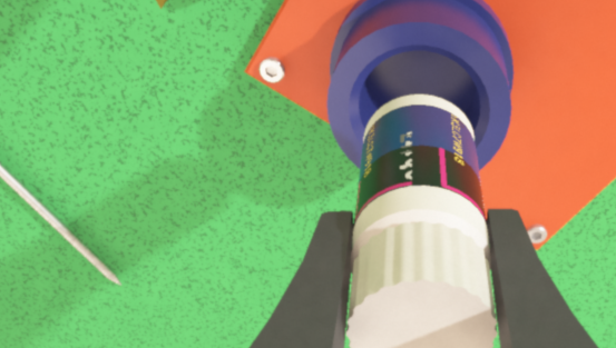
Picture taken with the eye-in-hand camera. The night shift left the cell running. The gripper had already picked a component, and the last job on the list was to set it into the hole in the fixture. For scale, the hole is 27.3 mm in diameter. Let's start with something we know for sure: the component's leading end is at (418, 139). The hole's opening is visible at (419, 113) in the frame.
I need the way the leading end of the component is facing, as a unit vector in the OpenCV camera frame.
[-0.03, -0.65, 0.76]

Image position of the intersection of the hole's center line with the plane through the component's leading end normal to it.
(416, 151)

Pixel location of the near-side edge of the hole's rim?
(423, 54)

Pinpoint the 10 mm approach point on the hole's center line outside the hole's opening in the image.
(417, 135)

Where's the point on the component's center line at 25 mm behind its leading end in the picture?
(420, 217)

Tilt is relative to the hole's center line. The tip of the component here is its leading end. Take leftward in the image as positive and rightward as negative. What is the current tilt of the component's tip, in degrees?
2.4°

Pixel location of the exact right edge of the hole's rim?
(480, 118)

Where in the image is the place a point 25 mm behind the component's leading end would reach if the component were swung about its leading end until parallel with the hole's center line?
(414, 214)

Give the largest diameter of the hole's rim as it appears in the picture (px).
123

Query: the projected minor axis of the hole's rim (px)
111

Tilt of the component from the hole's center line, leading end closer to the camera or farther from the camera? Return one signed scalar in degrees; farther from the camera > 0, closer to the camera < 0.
-1.3

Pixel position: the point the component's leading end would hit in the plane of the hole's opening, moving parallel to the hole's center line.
(421, 102)

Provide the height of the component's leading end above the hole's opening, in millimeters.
16

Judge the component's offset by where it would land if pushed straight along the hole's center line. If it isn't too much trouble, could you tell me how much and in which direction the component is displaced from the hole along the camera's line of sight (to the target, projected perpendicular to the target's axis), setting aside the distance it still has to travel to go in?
3 mm toward the camera

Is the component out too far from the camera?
No
